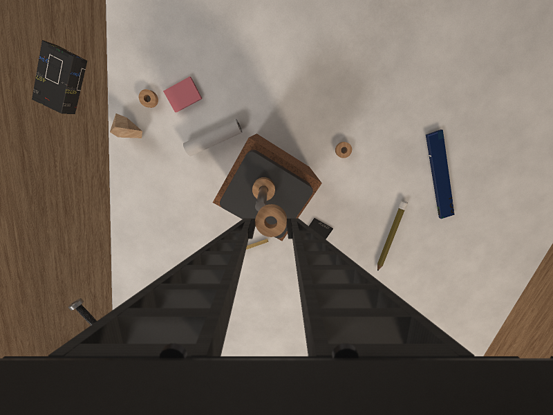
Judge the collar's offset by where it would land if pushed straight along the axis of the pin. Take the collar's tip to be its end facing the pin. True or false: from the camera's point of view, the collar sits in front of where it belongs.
False

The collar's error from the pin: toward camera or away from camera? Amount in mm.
Away from camera, 3 mm.

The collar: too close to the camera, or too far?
Too far

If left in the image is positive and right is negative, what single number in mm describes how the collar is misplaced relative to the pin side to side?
-8 mm
